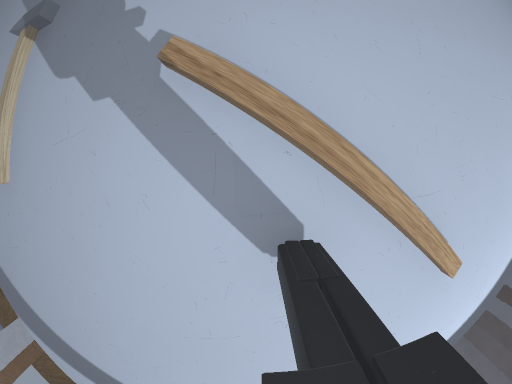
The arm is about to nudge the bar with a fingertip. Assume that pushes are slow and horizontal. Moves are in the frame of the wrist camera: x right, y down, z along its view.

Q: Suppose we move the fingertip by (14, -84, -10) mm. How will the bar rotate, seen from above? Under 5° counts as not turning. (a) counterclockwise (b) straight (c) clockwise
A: c

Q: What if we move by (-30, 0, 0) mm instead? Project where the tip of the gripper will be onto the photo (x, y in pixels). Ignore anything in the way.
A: (246, 257)

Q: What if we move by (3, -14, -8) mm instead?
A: (307, 236)
